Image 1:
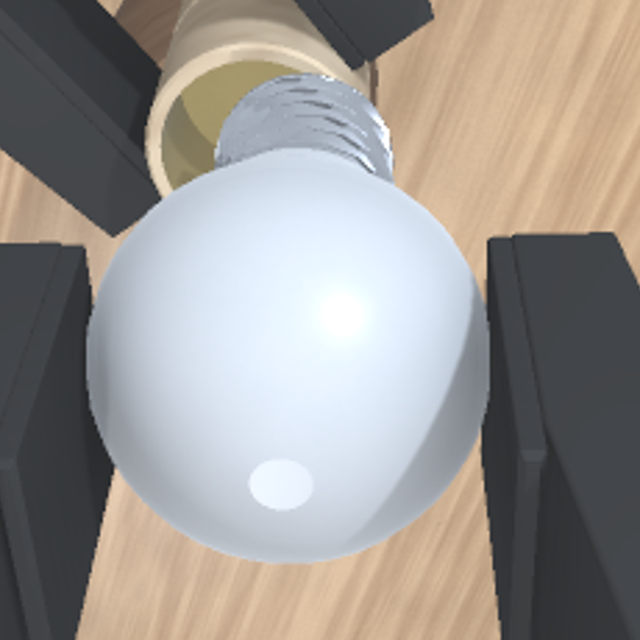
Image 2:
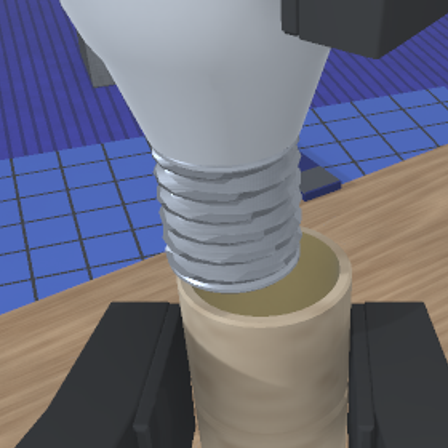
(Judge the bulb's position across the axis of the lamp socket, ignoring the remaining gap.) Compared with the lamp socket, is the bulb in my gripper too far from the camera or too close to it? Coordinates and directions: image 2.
It's too far from the camera.
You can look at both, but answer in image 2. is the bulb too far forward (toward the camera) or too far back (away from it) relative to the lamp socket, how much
too far back, 3.0 mm
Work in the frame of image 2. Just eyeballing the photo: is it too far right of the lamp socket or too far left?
It's too far left.
